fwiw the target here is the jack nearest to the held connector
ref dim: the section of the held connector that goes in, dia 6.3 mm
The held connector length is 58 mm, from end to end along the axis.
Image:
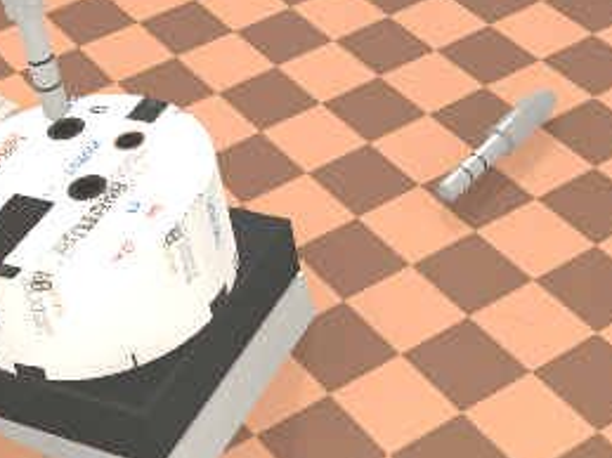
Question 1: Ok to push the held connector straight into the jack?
Not yet. Move the held connector 2.0 mm right and 3.0 mm to the near side. Then push it straight in.
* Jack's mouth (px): [87, 187]
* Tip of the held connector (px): [57, 114]
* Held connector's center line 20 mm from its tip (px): [37, 46]
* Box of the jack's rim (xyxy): [74, 179, 100, 196]
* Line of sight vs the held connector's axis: 58°
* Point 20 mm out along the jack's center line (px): [68, 122]
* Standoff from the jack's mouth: 21.0 mm
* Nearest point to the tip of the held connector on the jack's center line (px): [67, 119]
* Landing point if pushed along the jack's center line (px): [77, 183]
